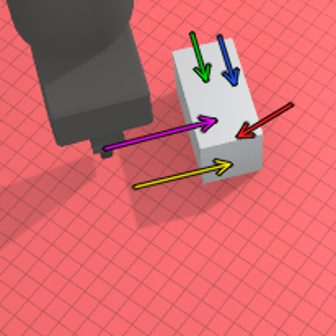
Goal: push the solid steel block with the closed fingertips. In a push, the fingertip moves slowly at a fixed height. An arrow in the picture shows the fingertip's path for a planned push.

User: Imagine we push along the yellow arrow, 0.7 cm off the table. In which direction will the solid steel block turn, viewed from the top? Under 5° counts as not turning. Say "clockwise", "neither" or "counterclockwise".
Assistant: counterclockwise
